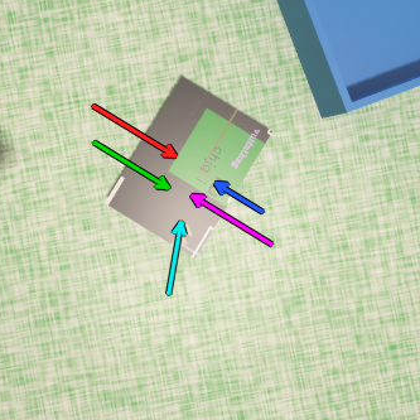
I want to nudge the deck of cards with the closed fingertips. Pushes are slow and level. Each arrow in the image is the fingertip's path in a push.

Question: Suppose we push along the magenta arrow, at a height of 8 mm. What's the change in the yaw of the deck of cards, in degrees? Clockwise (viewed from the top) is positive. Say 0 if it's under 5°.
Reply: 22
